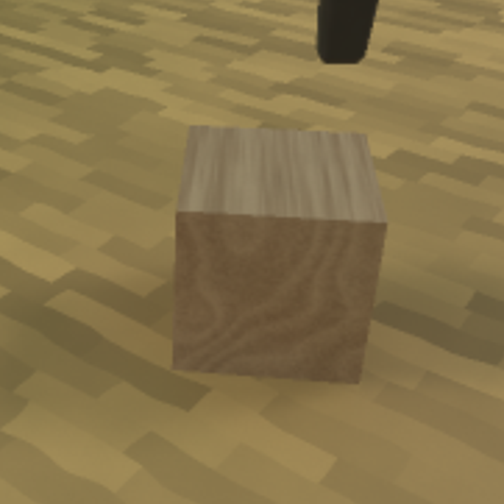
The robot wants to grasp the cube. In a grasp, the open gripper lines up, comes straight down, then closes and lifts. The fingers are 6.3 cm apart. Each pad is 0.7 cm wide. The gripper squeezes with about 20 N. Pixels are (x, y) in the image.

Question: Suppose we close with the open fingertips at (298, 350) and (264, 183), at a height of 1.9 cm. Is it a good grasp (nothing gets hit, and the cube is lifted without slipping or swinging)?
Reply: Yes.
